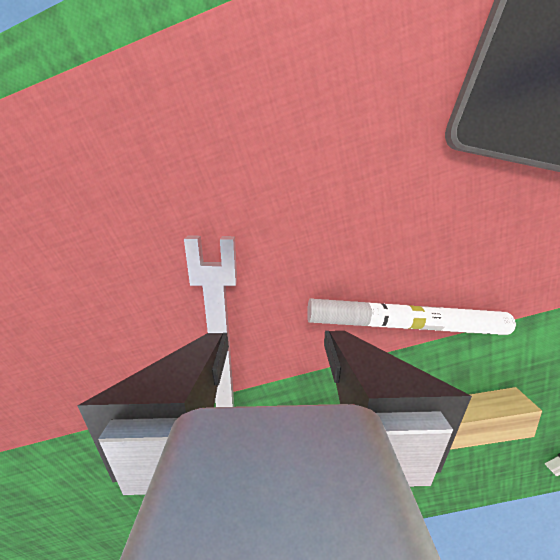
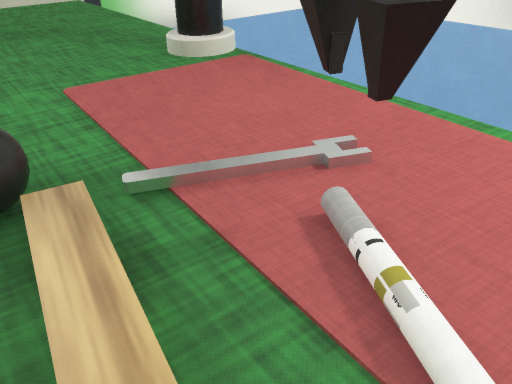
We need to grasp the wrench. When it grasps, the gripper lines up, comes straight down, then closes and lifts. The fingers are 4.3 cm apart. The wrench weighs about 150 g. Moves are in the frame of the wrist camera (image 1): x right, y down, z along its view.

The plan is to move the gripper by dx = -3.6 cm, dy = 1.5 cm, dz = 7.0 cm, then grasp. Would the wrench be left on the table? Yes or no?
No

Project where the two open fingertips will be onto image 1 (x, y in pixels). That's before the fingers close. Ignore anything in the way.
(198, 337) and (257, 336)

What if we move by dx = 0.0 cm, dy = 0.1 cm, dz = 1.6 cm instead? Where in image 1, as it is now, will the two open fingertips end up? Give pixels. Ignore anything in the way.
(235, 334) and (319, 333)

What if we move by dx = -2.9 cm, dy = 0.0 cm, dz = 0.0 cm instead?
(164, 339) and (260, 337)

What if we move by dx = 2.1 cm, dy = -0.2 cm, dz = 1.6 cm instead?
(276, 328) and (360, 326)

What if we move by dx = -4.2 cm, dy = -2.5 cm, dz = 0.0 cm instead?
(133, 282) and (229, 280)

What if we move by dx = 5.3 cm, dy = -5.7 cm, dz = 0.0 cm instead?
(345, 211) and (440, 210)

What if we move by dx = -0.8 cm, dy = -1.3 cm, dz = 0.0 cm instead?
(211, 310) and (307, 309)

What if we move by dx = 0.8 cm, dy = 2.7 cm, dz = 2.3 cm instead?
(251, 379) and (330, 377)

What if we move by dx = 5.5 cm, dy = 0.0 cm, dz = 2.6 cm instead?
(337, 328) and (414, 326)
